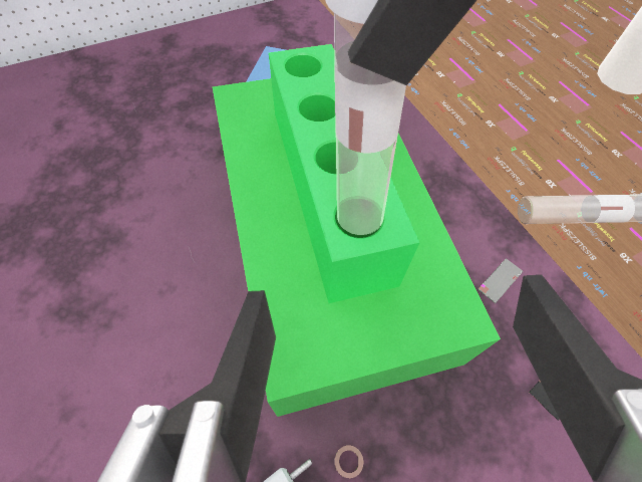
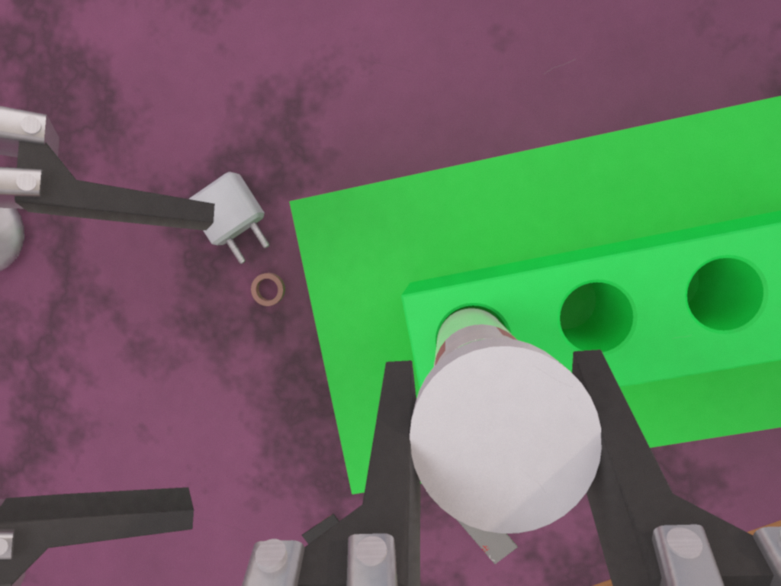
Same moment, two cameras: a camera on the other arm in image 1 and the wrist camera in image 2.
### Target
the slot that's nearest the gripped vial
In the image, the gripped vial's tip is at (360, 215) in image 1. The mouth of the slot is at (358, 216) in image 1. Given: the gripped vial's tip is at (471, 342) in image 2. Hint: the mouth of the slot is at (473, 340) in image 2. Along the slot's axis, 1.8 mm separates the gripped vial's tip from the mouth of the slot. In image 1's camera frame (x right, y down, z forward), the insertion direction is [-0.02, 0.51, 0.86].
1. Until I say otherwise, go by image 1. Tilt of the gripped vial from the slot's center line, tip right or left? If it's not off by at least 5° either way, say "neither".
neither
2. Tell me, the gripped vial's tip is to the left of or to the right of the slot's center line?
Right
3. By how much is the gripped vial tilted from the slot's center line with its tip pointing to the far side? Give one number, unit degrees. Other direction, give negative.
+1
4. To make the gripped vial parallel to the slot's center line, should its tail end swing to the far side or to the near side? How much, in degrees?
1° to the far side
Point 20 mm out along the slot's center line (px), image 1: (362, 196)
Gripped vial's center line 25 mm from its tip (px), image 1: (362, 190)
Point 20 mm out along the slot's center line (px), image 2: (475, 350)
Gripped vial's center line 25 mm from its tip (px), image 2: (474, 351)
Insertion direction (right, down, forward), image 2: [0.09, -0.10, 0.99]
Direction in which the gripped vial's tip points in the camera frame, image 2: [0.09, -0.04, 0.99]
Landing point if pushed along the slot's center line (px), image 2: (471, 341)
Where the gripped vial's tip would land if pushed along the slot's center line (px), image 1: (359, 217)
